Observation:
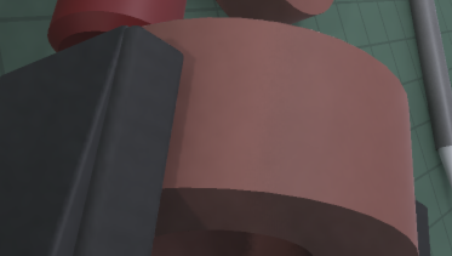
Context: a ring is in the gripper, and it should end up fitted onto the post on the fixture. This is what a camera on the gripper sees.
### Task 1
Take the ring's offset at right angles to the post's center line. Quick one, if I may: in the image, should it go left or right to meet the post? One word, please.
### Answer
left
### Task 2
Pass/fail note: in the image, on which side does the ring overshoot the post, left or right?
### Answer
Right
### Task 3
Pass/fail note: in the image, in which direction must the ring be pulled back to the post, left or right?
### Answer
Left
